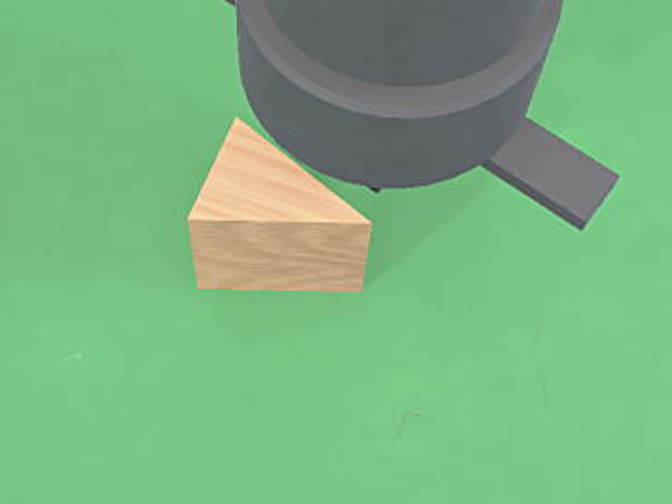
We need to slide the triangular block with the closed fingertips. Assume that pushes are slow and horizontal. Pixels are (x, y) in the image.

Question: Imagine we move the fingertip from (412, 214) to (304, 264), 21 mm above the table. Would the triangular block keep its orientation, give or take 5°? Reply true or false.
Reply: false
